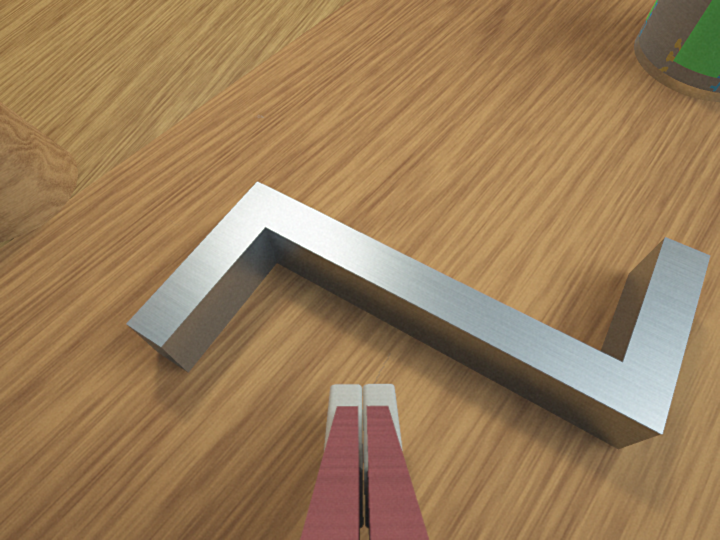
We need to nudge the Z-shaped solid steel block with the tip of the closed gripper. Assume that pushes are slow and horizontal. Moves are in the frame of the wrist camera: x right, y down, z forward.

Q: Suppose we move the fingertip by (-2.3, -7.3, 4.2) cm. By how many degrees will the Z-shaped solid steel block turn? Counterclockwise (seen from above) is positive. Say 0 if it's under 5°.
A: -18

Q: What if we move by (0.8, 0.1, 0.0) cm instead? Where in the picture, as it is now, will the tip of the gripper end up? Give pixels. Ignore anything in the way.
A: (390, 412)

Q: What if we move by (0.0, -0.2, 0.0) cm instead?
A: (362, 403)

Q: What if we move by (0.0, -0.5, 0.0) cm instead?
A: (362, 394)

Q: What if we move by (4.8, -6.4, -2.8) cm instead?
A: (573, 168)

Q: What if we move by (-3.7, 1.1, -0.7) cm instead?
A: (228, 456)
